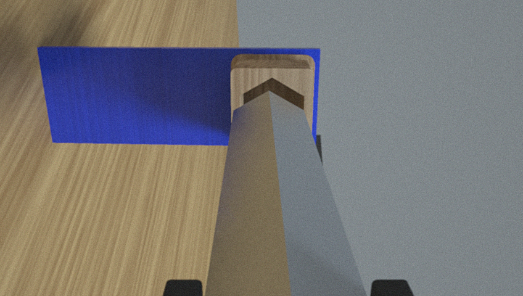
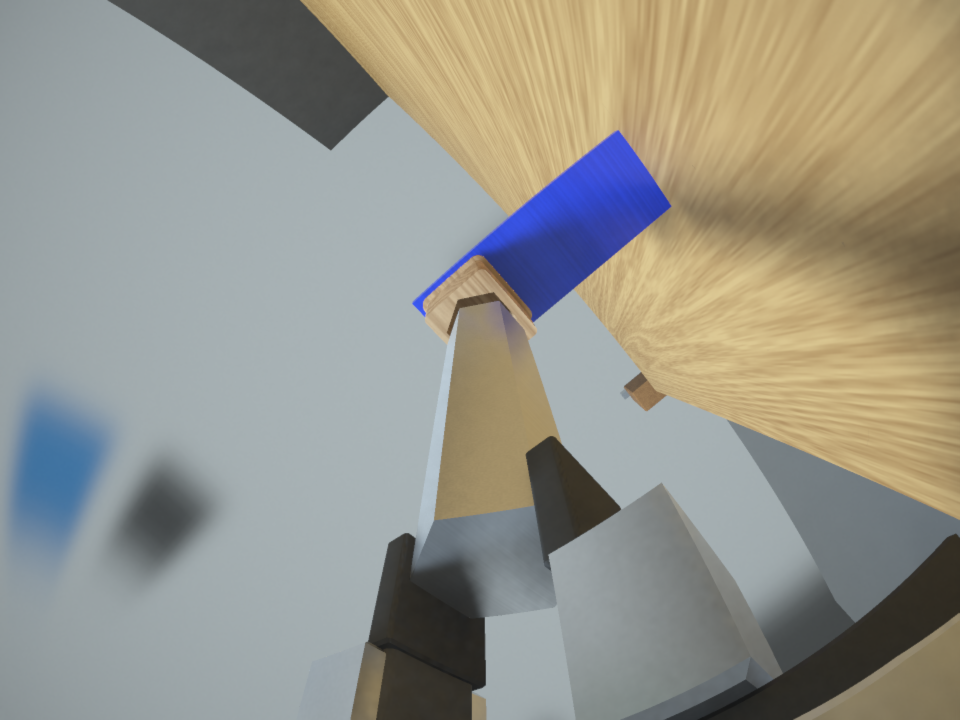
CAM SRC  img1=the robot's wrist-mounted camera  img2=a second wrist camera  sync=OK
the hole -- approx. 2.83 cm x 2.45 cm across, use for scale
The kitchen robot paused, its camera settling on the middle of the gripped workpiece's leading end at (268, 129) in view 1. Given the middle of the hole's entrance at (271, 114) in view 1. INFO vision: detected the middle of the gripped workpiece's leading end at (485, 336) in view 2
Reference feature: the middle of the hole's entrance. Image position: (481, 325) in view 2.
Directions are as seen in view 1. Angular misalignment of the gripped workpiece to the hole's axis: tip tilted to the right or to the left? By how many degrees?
3° left

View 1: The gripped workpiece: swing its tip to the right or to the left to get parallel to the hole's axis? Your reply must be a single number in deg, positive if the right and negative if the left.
+3

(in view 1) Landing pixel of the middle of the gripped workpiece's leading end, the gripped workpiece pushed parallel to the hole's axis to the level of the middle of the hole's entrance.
(269, 116)

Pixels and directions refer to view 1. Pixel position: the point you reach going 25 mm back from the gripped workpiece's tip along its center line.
(270, 158)

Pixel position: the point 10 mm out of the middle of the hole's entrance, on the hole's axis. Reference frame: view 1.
(271, 121)

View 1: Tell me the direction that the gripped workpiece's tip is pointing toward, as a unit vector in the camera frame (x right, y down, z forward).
[0.00, -0.37, 0.93]

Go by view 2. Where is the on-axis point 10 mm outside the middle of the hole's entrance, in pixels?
(483, 333)

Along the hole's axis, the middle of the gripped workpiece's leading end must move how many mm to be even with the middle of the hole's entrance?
17.1 mm

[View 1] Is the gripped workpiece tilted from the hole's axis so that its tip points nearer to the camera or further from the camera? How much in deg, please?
2° nearer

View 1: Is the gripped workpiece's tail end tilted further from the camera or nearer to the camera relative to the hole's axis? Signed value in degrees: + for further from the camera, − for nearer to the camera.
+2

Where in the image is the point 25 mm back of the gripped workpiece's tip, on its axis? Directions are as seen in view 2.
(487, 364)

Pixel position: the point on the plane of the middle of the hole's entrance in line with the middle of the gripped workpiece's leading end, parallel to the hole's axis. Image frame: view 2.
(482, 322)
